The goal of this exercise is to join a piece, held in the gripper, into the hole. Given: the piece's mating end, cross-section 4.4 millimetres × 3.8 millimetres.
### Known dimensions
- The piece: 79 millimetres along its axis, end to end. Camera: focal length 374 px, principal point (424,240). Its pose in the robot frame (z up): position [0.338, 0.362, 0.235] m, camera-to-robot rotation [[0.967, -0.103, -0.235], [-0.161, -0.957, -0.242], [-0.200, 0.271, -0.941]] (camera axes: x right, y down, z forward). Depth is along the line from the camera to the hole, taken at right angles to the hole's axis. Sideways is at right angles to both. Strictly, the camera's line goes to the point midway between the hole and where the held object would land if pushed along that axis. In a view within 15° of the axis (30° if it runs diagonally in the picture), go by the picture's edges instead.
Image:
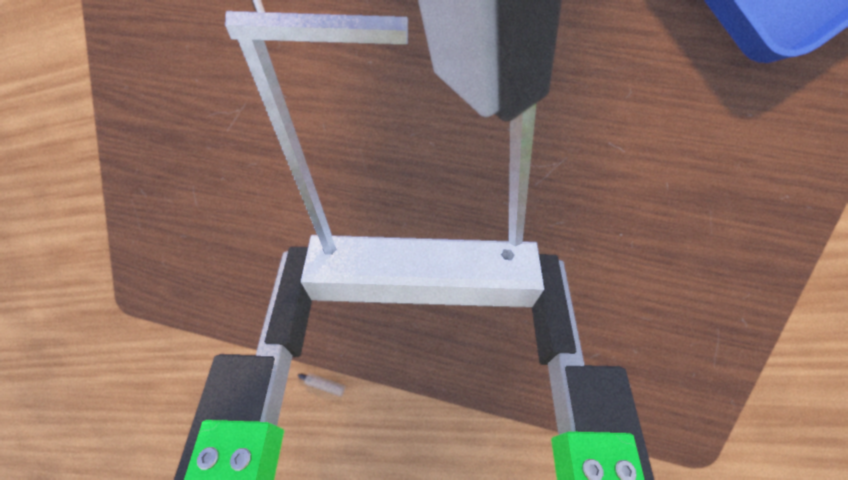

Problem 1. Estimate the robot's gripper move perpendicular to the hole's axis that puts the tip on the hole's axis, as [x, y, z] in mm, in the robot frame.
[0.3, 1.4, -1.7]
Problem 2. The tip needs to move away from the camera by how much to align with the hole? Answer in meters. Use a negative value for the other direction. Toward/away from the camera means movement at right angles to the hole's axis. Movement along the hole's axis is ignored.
0.0022
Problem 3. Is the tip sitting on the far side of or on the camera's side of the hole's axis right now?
camera's side
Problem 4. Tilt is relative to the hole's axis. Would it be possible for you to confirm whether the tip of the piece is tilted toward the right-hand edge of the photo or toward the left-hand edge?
It is tilted toward the right-hand edge.
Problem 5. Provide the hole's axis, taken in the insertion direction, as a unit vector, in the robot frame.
[-0.27, -0.72, -0.64]
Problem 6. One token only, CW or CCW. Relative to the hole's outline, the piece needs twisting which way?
CW
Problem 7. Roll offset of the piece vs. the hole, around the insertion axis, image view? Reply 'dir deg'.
ccw 22
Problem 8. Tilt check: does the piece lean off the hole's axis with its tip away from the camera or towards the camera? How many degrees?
14° away
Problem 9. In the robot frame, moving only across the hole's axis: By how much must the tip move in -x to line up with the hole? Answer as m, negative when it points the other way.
-0.0003
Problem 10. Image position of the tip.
(515,240)
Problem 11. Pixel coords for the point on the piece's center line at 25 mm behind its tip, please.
(517,199)
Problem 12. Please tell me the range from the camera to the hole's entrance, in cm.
12.5 cm
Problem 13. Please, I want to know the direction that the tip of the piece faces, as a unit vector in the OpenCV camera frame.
[0.20, 0.38, 0.90]
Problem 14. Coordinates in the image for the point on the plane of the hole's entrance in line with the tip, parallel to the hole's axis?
(507,260)
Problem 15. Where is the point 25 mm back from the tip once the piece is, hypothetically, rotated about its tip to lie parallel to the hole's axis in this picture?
(538,183)
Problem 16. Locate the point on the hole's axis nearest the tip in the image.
(516,233)
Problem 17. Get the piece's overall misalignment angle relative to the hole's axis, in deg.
16
